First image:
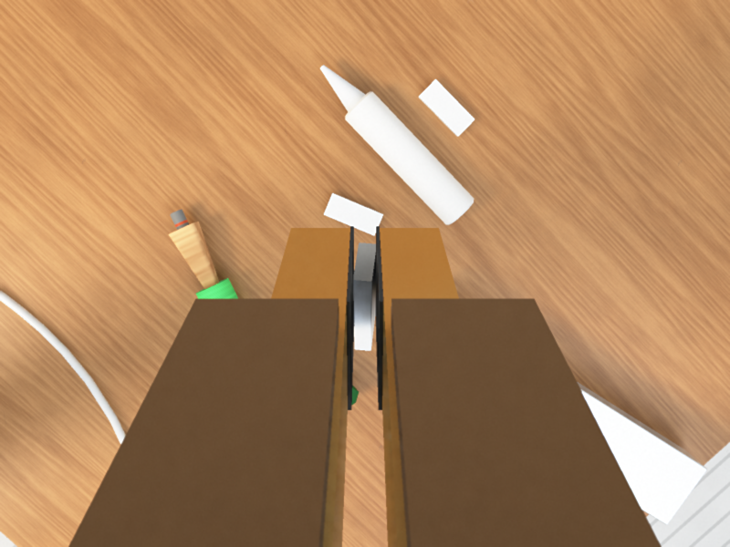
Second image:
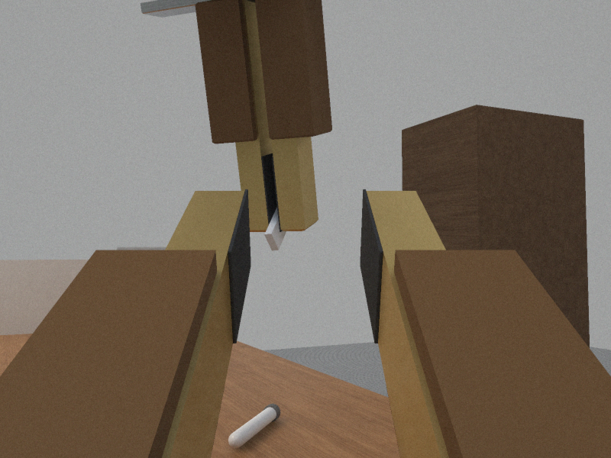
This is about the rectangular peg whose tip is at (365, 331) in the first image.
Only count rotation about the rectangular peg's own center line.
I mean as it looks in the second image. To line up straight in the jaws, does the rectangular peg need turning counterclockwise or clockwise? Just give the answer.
Clockwise
